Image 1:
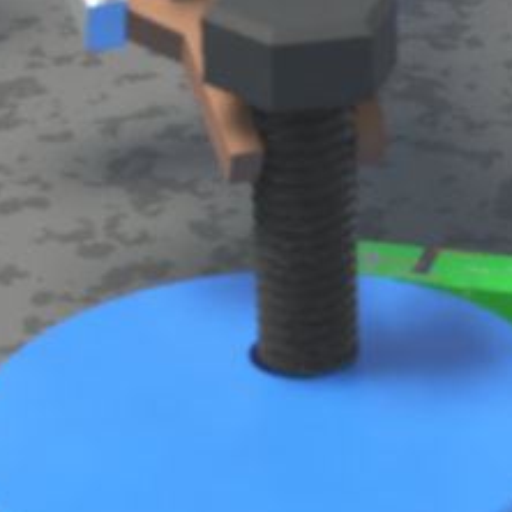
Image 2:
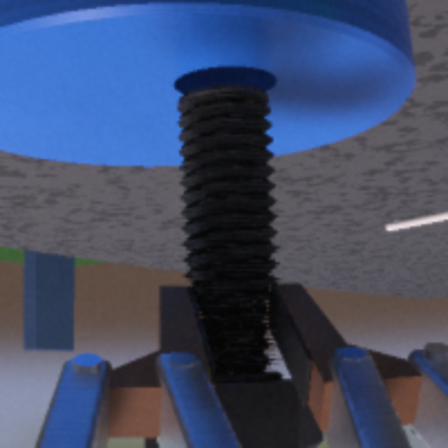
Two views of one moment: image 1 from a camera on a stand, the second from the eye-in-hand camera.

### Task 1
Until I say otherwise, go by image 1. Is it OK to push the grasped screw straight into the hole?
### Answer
Not yet. Move the grasped screw 1 mm left and 3 mm farther from the camera. Then guide it straight in.
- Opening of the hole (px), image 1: [304, 351]
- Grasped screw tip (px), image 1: [308, 352]
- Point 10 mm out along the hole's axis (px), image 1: [302, 306]
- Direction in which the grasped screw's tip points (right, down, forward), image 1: [-0.05, 0.88, 0.47]
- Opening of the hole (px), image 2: [225, 83]
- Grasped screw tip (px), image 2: [223, 97]
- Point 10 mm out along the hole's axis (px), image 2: [227, 130]
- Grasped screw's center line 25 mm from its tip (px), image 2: [229, 215]
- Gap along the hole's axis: 2 mm
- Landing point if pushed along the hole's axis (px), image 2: [222, 89]
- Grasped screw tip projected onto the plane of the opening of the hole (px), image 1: [309, 360]
